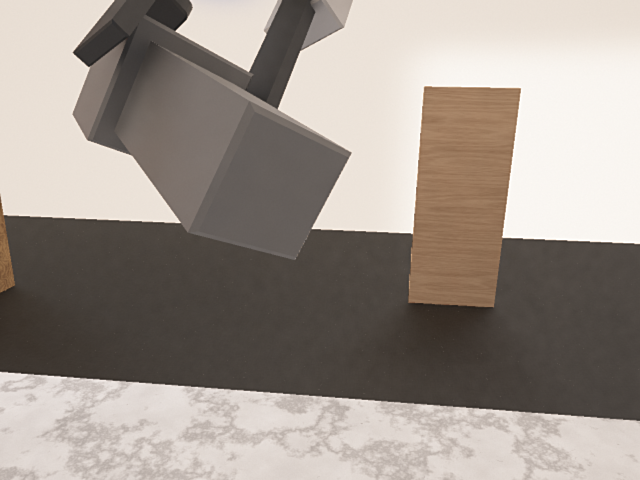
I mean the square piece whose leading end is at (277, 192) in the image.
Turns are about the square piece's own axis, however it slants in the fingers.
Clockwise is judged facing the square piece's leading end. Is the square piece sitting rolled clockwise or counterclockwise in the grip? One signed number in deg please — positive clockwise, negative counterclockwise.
-20

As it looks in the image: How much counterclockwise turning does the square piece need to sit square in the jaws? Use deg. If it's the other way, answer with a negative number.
-20
